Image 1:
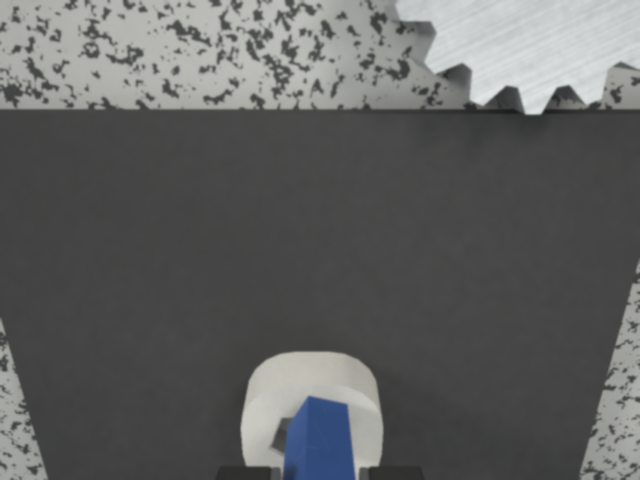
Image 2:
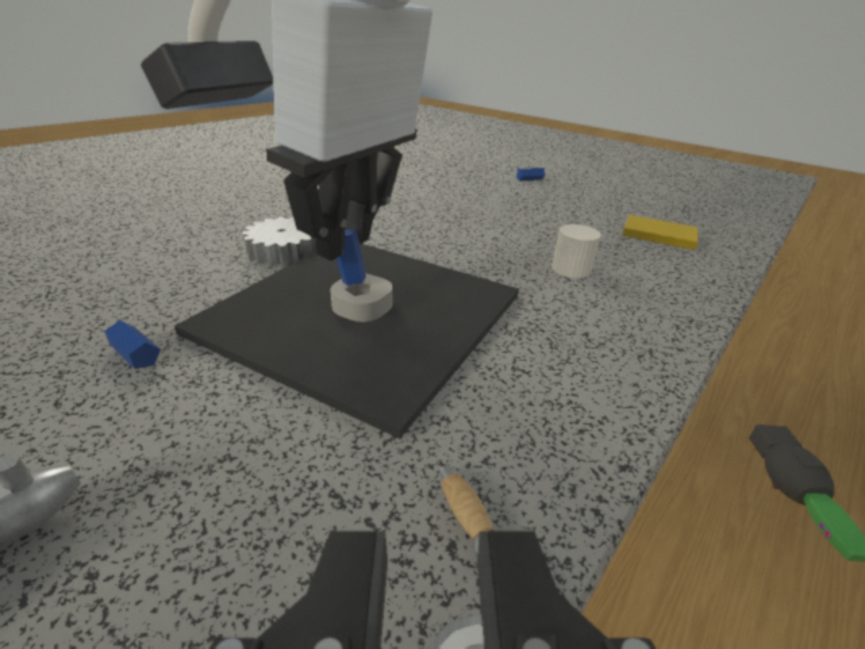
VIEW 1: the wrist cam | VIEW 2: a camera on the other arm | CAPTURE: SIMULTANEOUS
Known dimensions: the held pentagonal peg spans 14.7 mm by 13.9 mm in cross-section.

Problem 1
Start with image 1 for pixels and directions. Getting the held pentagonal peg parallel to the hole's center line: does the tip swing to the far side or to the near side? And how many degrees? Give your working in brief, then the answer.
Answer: If it were straight, the held pentagonal peg would be seen about 43° from end-on
It's seen about 31° from end-on
Its tail end leans 43 - 31 = 12° to the near side, so its tip points to the far side
Answer: Near side, 12 degrees
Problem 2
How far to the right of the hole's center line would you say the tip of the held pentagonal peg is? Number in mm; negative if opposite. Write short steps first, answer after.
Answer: Tip at (321, 424), hole at (303, 440)
Gap along the axis ≈ 1.7 mm
Pushed straight in, it lands at (321, 419)
Its miss has a component of 18.1 px right
Scale that way ≈ 4.33 px/mm
Offset = 18.1 / 4.33 = 4.2 mm
Answer: 4.2
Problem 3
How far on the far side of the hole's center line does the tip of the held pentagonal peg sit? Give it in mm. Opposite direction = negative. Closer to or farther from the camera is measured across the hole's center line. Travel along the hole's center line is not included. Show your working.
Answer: Image 1: tip at (321, 424), hole at (303, 440)
Image 2: tip at (354, 280), hole at (359, 289)
Let g be the gap along the axis, d the offset away from image 1's camera, and s the offset to the right in image 1
s ≈ 4.2 mm
In image 1 it looks -3.5 mm out along the axis: 0.71 g + 0.71 d - 0.02 s = -3.5
In image 2 it looks 5.0 mm out along the axis: 0.87 g - 0.31 d + 0.38 s = 5.0
Solving: g = 1.6 mm, d = -6.4 mm
Answer: -6.4
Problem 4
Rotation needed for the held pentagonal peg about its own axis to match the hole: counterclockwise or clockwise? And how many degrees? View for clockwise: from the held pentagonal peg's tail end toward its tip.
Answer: Counterclockwise, 13 degrees
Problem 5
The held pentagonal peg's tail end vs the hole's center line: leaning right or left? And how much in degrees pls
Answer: 0 degrees
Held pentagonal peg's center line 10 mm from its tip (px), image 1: (321, 451)
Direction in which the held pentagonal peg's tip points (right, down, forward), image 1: [0.00, -0.19, 0.98]
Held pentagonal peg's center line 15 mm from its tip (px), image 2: (348, 257)
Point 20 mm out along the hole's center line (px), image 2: (357, 258)
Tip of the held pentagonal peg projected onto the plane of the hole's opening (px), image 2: (354, 283)
